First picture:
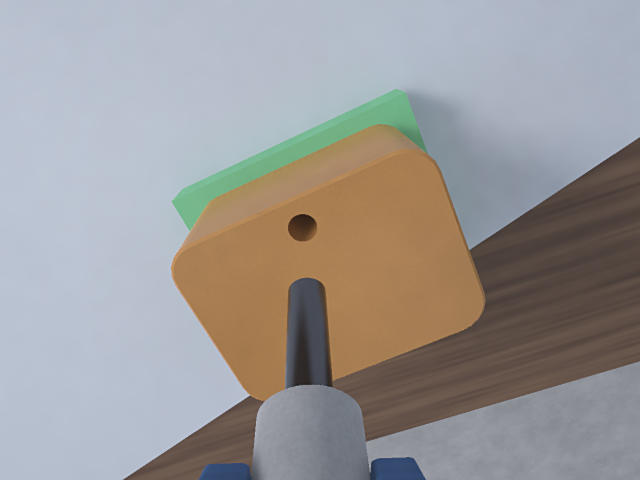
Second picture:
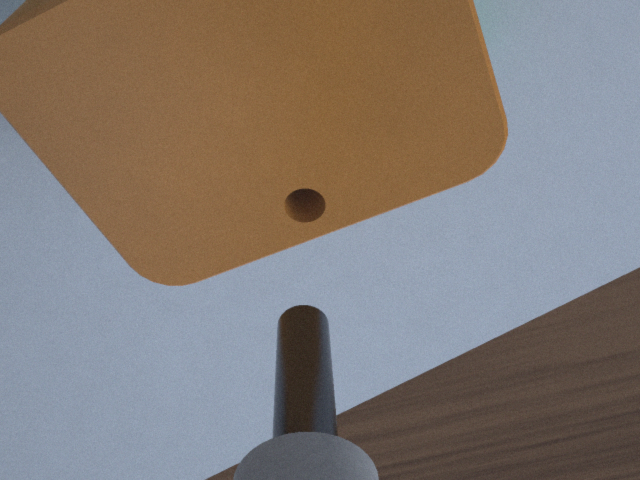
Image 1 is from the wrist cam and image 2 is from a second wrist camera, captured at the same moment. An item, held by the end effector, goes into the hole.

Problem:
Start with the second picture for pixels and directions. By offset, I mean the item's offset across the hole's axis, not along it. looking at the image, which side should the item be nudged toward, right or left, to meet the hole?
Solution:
right
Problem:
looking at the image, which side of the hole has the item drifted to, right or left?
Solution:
left
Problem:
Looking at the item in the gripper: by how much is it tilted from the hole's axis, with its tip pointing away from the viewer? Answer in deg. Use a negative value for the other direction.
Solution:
11
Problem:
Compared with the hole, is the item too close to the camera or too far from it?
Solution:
Too close
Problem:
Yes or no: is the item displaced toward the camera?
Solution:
Yes
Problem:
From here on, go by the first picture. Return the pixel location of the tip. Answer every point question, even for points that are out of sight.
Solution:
(306, 292)
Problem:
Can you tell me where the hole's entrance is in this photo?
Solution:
(302, 228)
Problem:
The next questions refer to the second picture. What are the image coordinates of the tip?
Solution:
(303, 326)
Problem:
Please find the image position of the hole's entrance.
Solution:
(304, 205)
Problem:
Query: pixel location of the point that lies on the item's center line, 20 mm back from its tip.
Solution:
(304, 406)
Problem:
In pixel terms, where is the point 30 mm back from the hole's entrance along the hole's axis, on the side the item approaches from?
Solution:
(307, 297)
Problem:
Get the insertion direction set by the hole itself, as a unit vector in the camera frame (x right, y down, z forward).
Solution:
[-0.04, -0.62, 0.79]
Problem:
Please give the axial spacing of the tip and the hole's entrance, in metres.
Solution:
0.039 m
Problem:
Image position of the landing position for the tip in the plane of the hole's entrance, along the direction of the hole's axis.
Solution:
(300, 200)
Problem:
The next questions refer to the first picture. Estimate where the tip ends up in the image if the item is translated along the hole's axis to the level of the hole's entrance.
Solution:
(305, 232)
